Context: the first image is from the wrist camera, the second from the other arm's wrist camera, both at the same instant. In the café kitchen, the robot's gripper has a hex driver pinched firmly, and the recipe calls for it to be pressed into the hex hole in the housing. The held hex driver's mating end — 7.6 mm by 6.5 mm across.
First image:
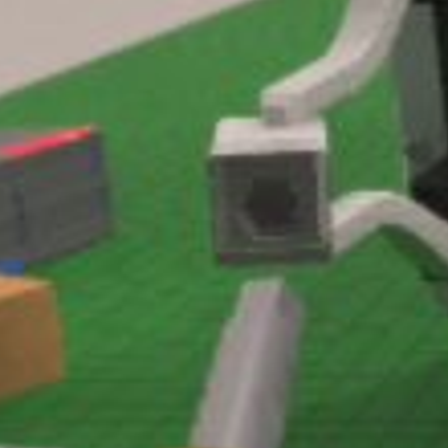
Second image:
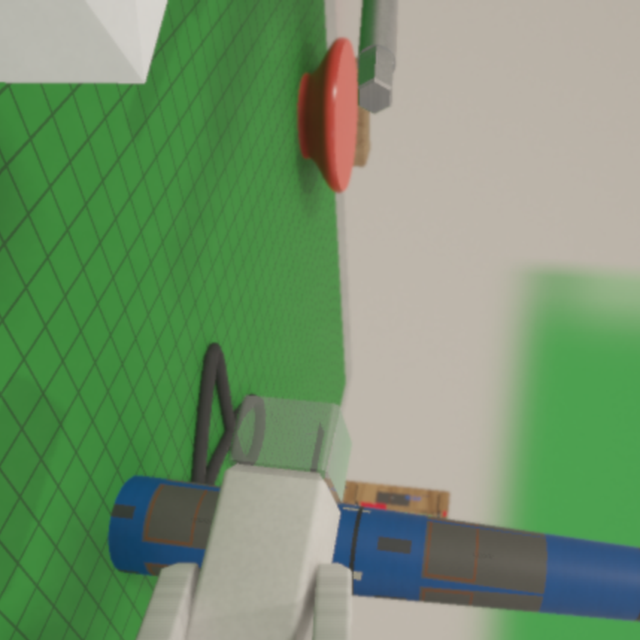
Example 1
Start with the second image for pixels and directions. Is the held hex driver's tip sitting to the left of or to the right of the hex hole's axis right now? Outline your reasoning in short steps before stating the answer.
Tip at (374, 98), hex hole at (300, 421)
Gap along the axis ≈ 67.0 mm
Pushed straight in, it lands at (309, 422)
Its miss has a component of 9.0 px to the right
Scale that way ≈ 6.55 px/mm
Offset = 9.0 / 6.55 = 1.4 mm
So: right
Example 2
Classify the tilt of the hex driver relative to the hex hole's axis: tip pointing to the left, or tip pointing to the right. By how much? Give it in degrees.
right, 5°
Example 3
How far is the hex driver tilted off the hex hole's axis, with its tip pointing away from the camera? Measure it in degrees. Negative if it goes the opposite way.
-7
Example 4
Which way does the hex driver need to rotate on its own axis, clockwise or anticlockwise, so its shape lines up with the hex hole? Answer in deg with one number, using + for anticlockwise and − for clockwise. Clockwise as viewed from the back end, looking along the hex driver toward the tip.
-5
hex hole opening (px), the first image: (270, 209)
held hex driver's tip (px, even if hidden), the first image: (268, 310)
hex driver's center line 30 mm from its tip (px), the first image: (238, 430)
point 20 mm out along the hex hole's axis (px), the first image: (270, 237)
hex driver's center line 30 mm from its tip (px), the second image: (380, 2)
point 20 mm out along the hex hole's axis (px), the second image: (322, 311)
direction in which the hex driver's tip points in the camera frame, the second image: [-0.05, 0.89, -0.44]
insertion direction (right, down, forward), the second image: [-0.16, 0.92, -0.35]
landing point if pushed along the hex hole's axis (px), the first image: (271, 197)
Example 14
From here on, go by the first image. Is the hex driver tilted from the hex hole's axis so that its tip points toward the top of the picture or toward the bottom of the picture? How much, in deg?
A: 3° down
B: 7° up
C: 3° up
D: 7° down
B
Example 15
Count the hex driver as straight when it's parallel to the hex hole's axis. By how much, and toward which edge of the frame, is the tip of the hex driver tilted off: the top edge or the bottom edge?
7° toward the top edge
